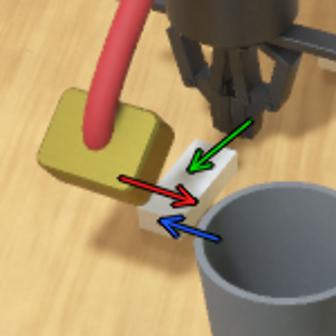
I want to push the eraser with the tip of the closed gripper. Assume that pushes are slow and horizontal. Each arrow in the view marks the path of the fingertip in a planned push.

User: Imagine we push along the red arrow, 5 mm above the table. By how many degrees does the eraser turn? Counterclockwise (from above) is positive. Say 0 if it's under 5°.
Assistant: 32
